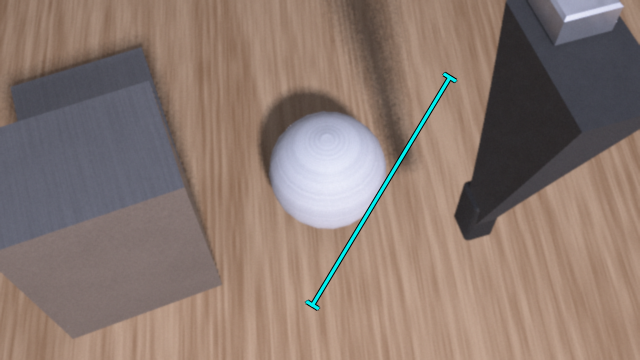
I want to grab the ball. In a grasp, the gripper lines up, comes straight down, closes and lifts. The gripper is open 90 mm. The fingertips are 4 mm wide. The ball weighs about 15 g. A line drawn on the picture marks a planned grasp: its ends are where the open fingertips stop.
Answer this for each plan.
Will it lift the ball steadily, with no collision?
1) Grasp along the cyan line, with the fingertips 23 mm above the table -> No.
